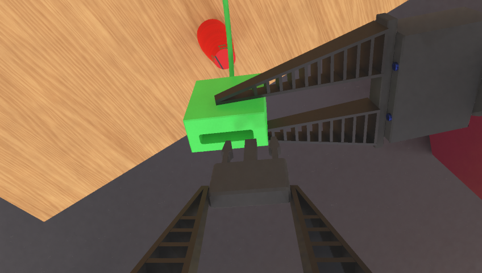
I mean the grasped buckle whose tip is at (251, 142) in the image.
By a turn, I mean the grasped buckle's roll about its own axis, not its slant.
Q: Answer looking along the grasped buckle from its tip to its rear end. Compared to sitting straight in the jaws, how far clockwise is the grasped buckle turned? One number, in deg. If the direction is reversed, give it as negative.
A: 6
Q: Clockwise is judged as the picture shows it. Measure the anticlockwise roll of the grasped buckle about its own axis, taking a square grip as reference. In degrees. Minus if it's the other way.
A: 6
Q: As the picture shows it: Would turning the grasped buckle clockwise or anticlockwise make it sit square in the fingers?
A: Clockwise
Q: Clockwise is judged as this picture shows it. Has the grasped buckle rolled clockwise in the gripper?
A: No
